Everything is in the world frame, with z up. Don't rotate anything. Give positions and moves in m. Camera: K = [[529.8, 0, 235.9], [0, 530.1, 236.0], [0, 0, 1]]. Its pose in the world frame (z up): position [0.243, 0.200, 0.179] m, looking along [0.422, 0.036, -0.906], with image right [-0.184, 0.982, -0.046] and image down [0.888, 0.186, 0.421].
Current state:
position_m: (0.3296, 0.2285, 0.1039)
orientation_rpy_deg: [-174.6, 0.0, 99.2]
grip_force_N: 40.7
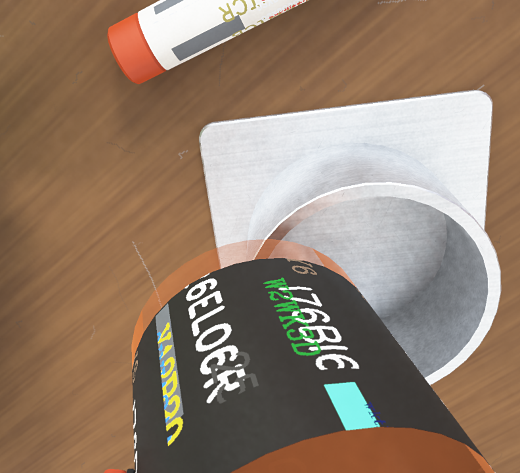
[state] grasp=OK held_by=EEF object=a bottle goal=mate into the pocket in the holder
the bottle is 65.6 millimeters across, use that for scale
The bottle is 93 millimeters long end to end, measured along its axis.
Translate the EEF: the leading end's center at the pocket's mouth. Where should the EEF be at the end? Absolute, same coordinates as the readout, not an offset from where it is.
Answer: (0.3177, 0.2620, 0.0915)
